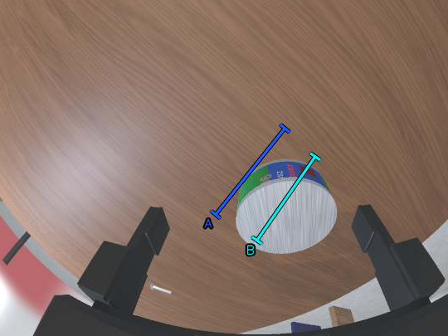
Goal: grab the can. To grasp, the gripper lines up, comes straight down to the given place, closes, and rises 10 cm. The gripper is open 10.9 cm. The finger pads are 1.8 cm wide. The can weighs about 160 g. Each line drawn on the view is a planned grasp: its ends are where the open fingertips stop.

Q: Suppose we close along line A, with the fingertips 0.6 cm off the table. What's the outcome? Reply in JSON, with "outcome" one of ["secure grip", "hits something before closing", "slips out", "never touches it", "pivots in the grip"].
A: {"outcome": "slips out"}
